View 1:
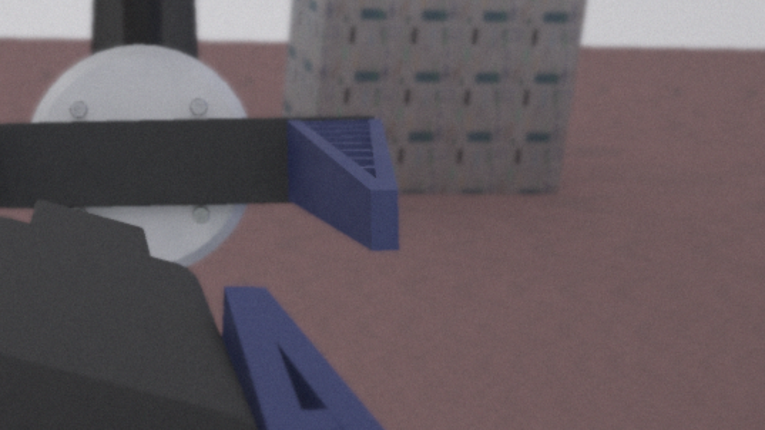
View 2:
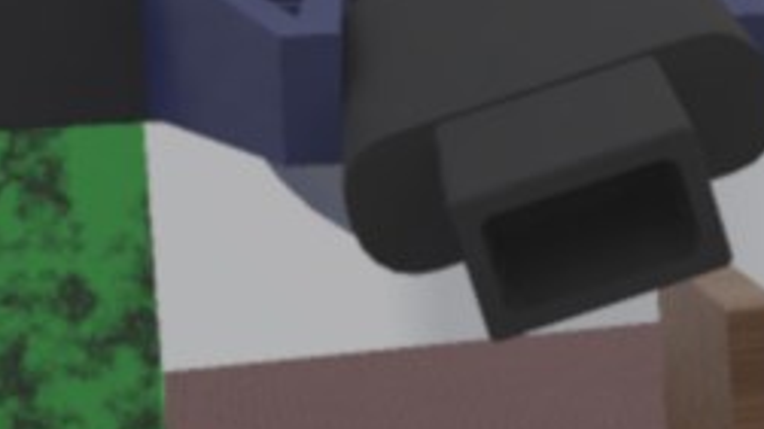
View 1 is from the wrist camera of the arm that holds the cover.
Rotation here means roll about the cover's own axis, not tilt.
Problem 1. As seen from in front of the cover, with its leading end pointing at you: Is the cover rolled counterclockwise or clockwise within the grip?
Counterclockwise

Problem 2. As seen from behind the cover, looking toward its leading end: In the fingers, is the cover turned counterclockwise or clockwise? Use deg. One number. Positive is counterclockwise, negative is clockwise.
-16

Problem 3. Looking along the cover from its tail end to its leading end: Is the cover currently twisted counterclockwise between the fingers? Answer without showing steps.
No

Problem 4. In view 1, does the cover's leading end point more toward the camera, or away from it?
Away
